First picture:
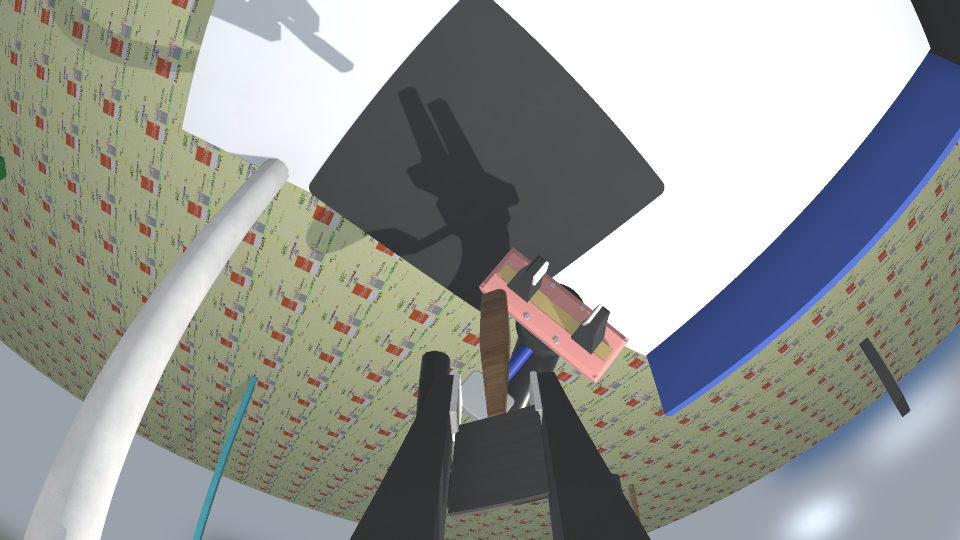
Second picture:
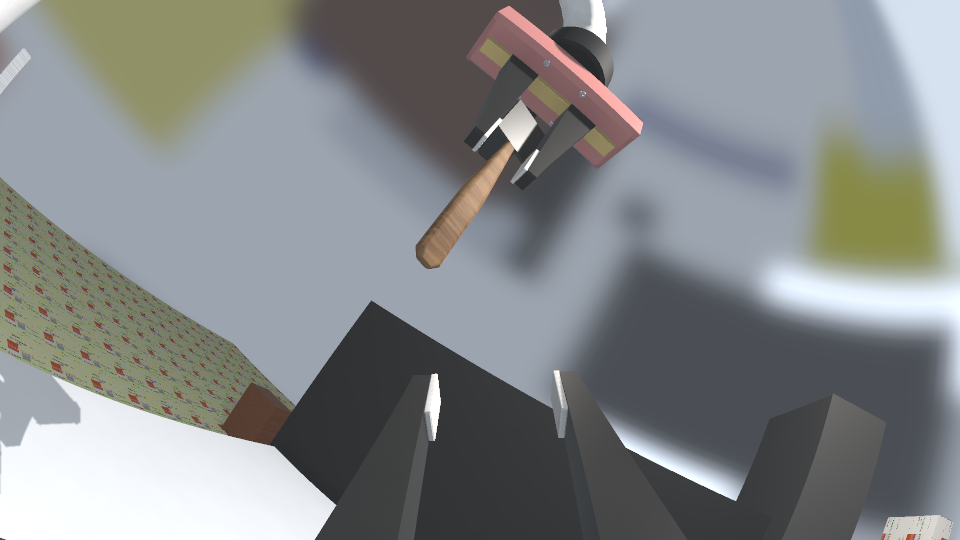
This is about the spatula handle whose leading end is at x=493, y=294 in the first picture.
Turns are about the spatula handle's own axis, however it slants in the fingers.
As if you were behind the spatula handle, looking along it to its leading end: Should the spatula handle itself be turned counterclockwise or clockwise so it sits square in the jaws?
clockwise
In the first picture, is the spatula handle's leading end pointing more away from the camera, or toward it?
away
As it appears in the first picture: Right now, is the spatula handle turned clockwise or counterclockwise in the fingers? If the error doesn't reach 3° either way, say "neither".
counterclockwise
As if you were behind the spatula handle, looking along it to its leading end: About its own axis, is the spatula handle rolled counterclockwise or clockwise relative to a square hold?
counterclockwise
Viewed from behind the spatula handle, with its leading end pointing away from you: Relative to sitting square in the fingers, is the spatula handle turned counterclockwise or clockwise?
counterclockwise
